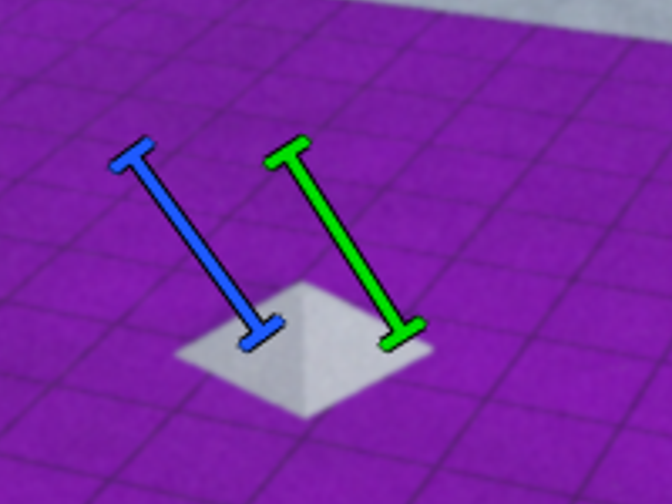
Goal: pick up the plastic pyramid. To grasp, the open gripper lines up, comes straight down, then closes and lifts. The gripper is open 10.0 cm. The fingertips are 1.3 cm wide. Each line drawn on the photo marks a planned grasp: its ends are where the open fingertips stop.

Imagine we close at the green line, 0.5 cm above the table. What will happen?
A finger hits the plastic pyramid on the way in.
